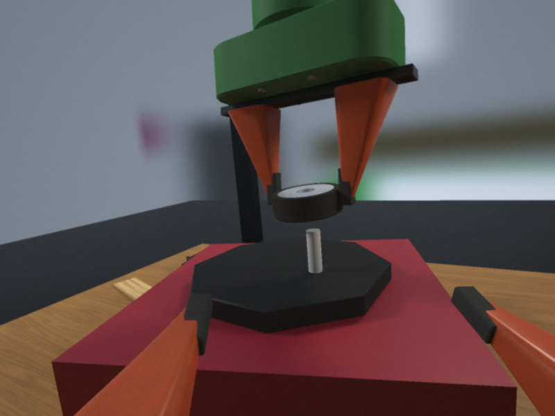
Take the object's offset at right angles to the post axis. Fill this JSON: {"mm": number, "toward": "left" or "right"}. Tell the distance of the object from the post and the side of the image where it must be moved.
{"mm": 2.1, "toward": "right"}
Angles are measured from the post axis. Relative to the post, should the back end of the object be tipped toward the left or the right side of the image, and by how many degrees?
Toward the right side, 3.9 degrees
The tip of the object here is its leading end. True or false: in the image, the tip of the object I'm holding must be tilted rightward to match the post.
False
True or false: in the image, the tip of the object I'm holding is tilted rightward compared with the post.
True
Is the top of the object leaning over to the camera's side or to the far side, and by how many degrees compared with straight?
To the camera's side, 4.4 degrees.
